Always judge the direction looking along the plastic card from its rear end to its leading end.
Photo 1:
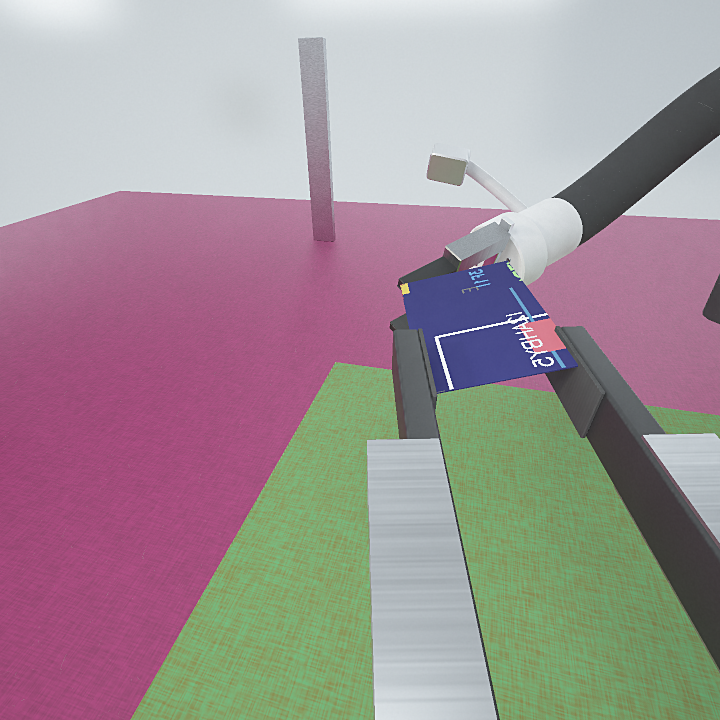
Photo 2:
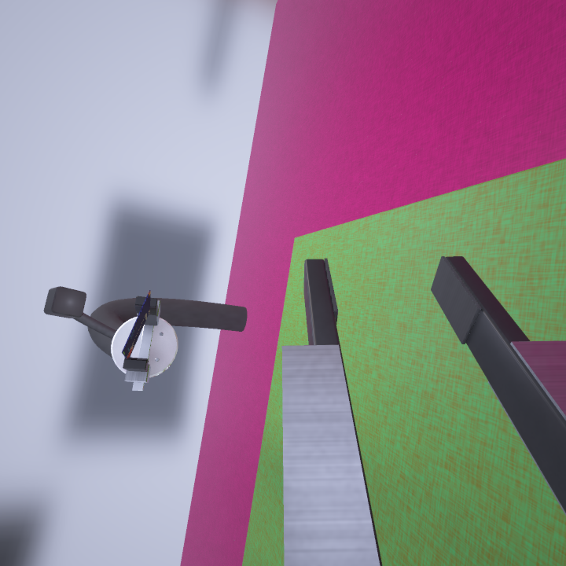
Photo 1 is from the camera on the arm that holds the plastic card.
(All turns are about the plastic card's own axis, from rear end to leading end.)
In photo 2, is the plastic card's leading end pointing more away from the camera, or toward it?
Toward
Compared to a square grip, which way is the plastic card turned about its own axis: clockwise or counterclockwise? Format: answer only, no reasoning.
Counterclockwise
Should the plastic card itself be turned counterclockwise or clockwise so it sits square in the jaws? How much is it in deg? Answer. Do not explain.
13° clockwise
